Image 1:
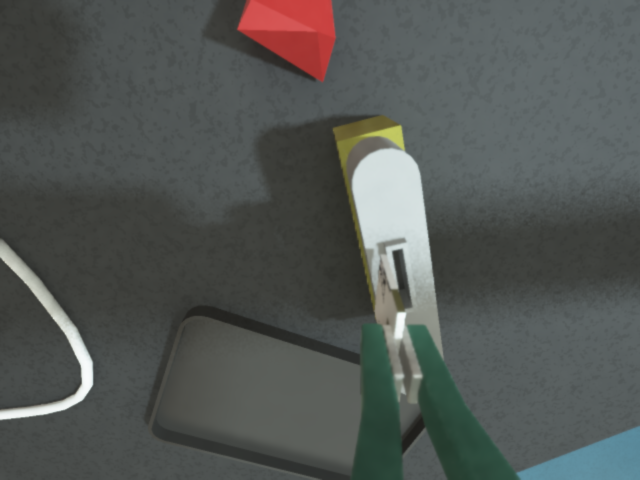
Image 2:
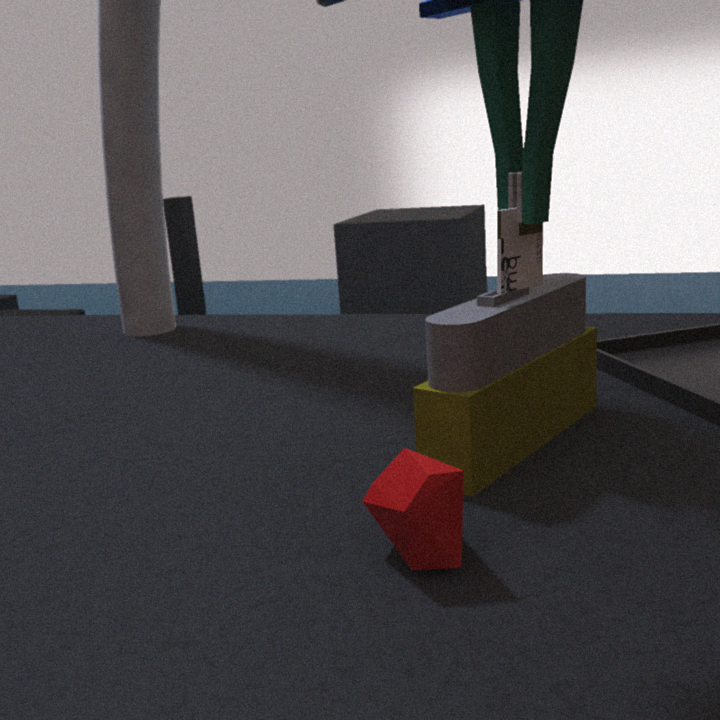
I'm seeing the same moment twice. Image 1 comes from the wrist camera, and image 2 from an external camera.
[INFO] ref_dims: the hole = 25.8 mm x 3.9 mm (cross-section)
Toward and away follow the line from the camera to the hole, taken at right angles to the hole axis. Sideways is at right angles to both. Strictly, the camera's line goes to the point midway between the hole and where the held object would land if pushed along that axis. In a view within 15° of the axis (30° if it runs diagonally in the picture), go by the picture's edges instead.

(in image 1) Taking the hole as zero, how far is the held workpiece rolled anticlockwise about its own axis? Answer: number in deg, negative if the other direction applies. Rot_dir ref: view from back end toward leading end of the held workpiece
-14.8
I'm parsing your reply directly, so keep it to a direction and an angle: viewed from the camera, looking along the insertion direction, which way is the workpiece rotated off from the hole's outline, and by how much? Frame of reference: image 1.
clockwise 14.8°
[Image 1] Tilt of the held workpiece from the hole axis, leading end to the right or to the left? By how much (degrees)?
1.4° right
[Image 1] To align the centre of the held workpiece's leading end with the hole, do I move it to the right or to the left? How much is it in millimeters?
8 mm right
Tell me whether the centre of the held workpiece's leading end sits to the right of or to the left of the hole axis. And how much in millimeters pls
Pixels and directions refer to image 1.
8 mm left
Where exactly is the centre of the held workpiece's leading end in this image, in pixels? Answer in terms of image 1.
(380, 283)
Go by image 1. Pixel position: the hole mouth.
(402, 280)
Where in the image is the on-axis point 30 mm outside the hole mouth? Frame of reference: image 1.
(426, 336)
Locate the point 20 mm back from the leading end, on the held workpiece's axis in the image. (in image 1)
(389, 319)
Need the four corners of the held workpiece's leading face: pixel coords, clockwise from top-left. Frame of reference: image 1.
(380, 254), (386, 254), (380, 311), (374, 311)
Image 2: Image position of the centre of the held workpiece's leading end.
(520, 288)
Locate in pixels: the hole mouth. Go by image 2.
(503, 290)
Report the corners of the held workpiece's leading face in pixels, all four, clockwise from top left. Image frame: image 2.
(497, 293), (538, 284), (542, 284), (500, 293)
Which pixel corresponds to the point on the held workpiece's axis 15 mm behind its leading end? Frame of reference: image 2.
(520, 251)
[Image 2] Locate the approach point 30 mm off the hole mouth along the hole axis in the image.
(502, 215)
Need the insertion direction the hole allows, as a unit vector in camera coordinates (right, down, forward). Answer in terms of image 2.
[0.07, 0.96, 0.27]
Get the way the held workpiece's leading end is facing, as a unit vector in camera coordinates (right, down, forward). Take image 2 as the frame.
[0.05, 0.96, 0.28]
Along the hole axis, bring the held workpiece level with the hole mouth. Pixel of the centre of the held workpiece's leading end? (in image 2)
(520, 291)
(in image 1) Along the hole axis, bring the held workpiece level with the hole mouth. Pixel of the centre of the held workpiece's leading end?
(379, 282)
